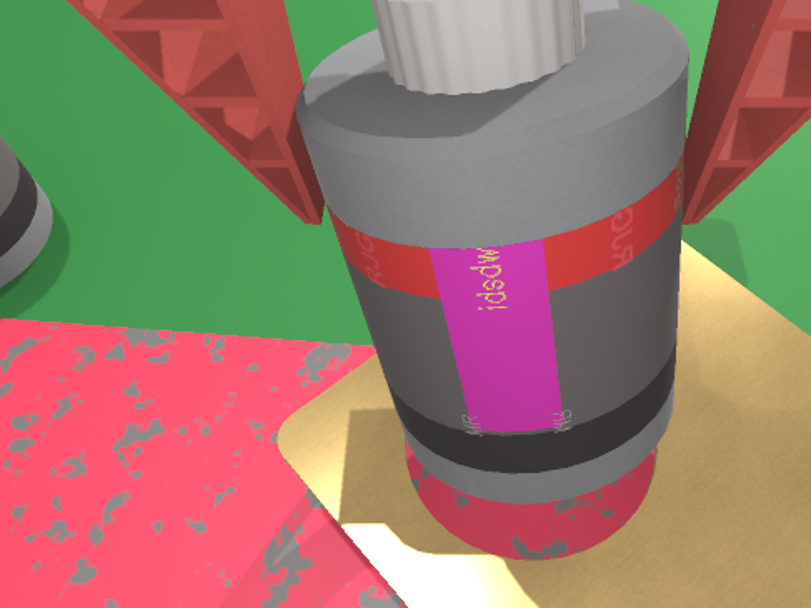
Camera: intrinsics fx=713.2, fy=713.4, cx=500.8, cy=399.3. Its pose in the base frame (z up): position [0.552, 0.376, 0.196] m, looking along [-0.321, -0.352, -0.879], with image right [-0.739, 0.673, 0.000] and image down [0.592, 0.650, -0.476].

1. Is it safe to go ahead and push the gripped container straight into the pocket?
No. Swing the gripped container's back end 9 degrees right and 16 degrees toward the camera, pivoting on its bottom. Then guide it straight in.
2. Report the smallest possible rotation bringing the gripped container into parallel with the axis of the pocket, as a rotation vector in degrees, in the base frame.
[-18, 6, 0]
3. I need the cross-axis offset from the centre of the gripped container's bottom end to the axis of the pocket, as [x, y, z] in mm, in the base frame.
[0.4, -0.4, 0.0]
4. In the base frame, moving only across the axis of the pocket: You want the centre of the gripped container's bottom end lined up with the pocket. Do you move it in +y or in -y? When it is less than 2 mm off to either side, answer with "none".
none
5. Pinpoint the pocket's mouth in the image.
(530, 436)
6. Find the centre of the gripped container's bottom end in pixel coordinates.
(536, 401)
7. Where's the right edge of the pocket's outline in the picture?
(657, 447)
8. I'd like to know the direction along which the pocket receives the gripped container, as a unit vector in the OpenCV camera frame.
[0.00, 0.48, 0.88]
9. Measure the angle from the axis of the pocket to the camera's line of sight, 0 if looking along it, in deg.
26
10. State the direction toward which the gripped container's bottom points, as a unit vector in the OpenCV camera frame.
[0.14, 0.71, 0.69]
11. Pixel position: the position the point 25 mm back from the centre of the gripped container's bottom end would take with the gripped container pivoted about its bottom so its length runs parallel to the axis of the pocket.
(541, 341)
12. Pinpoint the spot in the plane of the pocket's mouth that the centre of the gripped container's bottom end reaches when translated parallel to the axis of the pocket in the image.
(532, 436)
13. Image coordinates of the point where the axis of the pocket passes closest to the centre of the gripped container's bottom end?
(533, 401)
